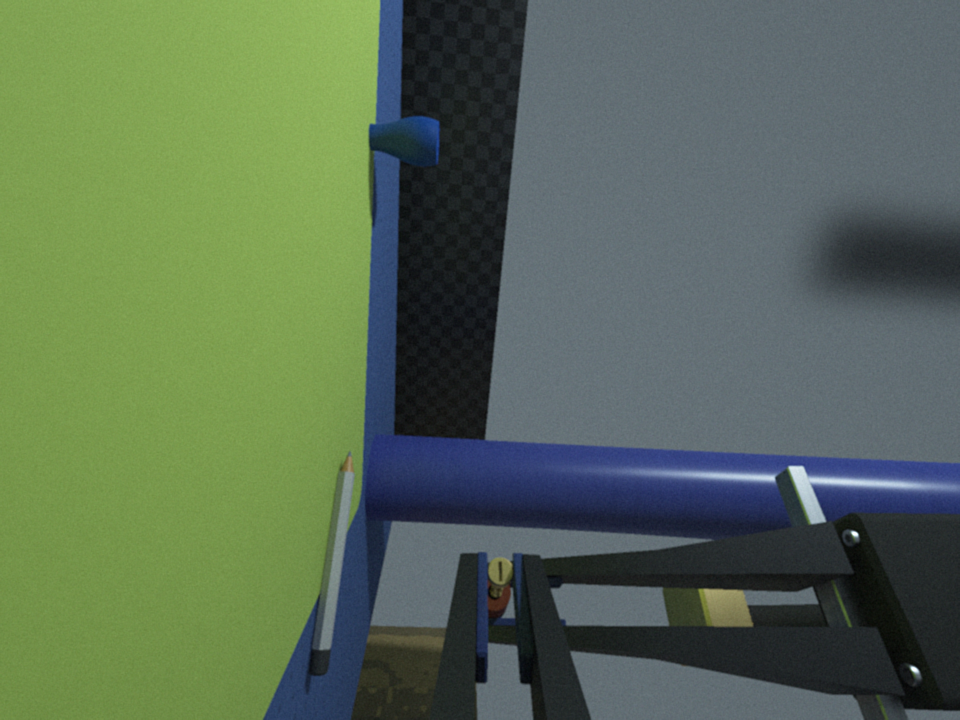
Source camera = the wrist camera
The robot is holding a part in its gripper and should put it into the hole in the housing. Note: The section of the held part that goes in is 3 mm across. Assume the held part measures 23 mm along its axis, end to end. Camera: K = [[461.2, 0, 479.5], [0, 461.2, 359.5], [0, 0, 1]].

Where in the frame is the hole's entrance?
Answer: x=494, y=592

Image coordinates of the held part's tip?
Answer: x=496, y=591

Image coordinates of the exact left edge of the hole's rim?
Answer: x=487, y=592

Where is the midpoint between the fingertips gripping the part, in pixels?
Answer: x=499, y=563

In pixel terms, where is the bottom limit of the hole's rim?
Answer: x=494, y=600

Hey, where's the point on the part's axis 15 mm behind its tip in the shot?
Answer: x=498, y=579

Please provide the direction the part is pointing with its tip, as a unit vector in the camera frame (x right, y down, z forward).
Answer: [-0.01, 0.59, 0.81]

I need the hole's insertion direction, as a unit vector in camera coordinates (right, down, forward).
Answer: [-0.01, 0.59, 0.81]

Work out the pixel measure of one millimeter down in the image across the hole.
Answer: 4.0

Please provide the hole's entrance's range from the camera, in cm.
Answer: 14.4 cm

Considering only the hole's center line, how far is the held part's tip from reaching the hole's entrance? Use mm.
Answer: Hard to tell when looking along the axis: probably 0 to 15 mm. A side view would help.

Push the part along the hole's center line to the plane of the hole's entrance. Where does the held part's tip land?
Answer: x=494, y=599

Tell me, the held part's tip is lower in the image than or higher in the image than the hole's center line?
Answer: lower

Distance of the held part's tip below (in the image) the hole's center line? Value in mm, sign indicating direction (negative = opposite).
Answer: 1.8
